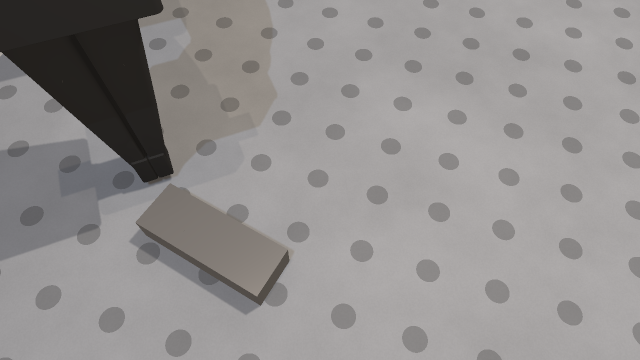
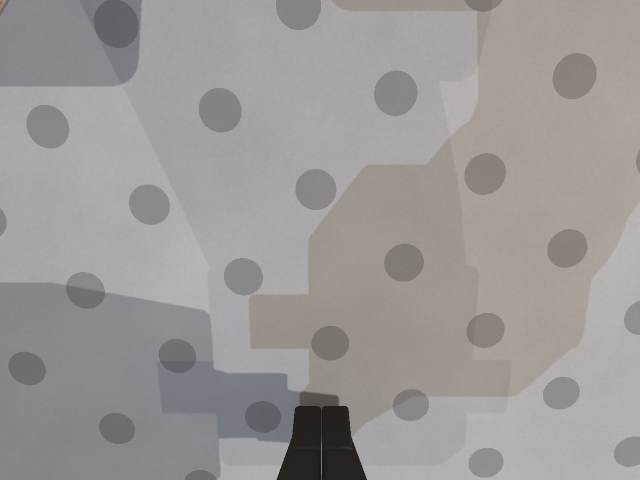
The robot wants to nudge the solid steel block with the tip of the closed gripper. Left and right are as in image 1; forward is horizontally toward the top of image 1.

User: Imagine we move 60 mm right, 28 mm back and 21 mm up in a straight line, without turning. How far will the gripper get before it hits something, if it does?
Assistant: About 18 mm
